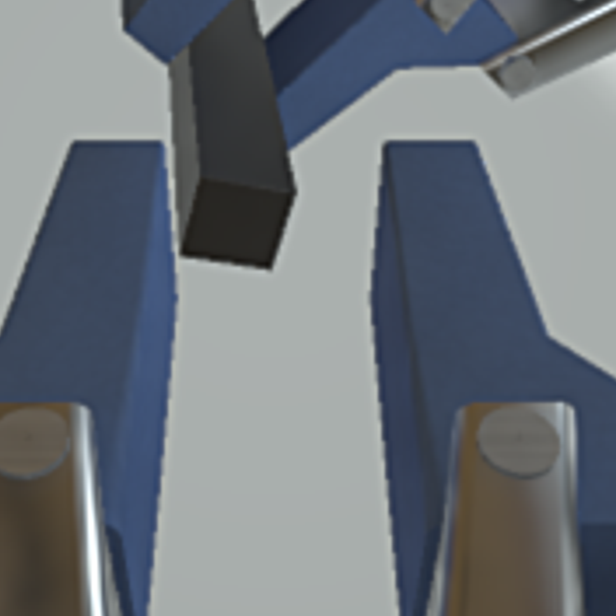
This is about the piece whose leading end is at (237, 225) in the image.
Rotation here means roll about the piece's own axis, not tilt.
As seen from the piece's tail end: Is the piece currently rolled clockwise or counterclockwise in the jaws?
Clockwise

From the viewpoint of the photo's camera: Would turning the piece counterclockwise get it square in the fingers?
No

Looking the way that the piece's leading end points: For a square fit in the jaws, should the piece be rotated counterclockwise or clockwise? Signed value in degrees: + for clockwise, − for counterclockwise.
-31
